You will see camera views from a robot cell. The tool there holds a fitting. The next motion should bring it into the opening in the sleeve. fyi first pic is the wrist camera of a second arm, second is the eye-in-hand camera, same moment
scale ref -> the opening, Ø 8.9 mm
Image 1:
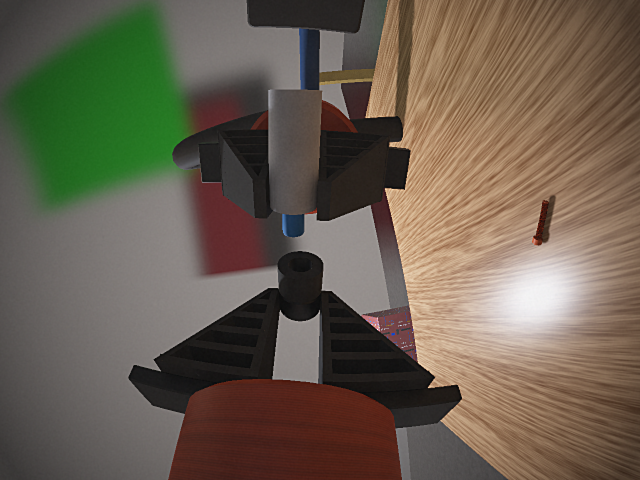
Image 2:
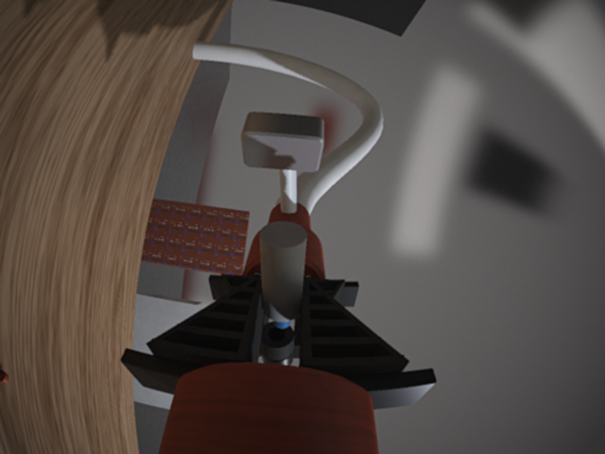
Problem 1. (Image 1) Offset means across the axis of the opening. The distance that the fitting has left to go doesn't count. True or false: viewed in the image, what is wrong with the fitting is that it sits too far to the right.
False
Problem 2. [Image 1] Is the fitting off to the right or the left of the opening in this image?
The left
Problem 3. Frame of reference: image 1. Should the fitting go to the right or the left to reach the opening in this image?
The right
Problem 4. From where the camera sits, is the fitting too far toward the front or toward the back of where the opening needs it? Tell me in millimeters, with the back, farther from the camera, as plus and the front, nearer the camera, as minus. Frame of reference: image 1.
+3 mm
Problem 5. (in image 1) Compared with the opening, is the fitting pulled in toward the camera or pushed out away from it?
Pushed out
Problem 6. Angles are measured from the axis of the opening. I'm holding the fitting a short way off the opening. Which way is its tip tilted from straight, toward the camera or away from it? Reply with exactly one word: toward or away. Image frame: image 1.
toward
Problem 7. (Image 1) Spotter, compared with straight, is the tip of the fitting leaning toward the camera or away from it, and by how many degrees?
Toward the camera, 3°
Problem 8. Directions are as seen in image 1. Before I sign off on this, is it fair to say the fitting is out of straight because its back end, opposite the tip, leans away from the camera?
Yes
